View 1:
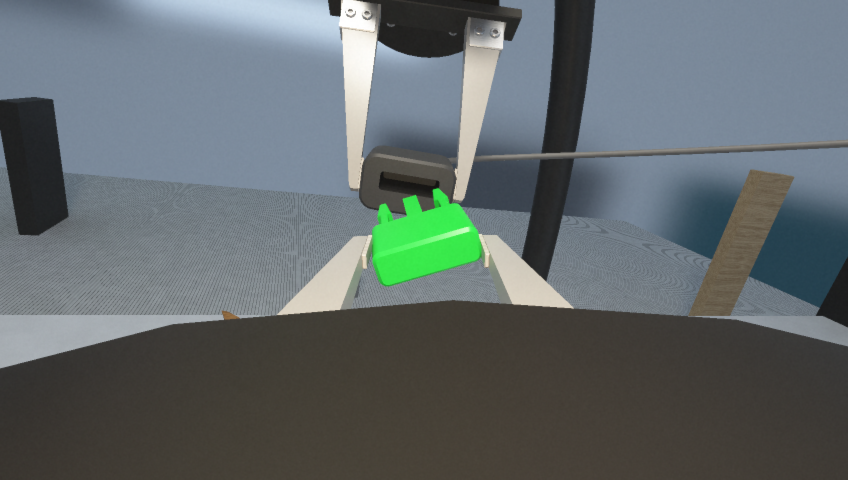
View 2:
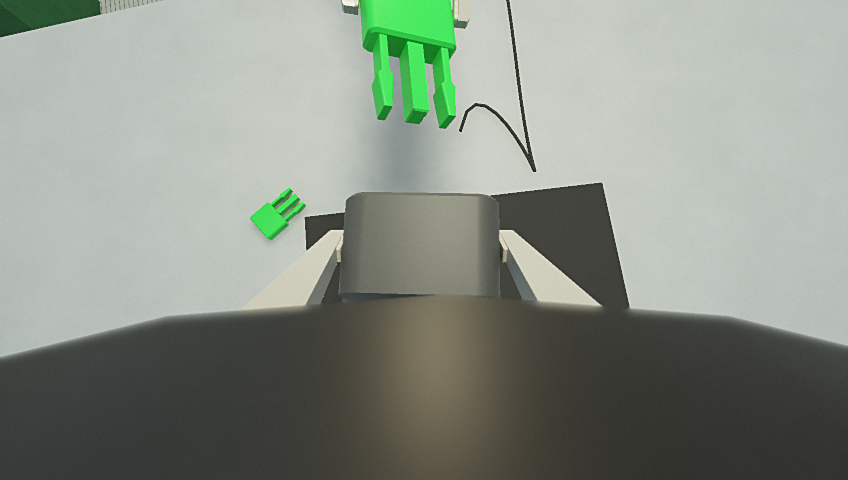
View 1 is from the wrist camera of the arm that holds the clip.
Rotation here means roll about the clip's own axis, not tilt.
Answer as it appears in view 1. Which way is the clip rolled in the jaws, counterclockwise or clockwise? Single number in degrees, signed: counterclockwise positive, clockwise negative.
14

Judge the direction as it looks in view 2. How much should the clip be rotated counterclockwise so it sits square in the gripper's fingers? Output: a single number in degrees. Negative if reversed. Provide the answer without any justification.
14

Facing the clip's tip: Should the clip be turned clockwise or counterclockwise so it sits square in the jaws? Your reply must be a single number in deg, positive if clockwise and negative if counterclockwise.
-14
